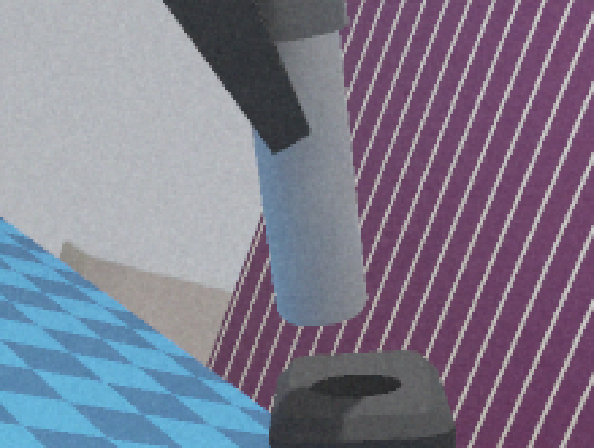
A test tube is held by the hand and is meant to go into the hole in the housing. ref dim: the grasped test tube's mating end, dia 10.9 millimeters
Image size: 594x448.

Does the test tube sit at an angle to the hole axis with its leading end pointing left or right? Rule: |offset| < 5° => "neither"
neither
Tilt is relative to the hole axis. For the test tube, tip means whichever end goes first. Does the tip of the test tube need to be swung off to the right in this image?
No.
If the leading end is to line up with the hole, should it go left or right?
Right
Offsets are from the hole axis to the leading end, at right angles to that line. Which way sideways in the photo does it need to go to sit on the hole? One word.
right
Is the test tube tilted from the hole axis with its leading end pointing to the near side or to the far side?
Far side
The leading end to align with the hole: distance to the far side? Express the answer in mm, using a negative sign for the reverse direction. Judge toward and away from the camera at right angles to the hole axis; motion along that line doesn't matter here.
1.6
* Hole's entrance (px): (355, 385)
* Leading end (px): (322, 310)
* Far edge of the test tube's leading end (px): (322, 296)
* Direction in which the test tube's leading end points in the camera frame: [0.12, 0.88, 0.46]
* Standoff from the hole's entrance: 9.9 mm
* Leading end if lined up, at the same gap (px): (352, 306)
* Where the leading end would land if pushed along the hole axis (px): (326, 390)
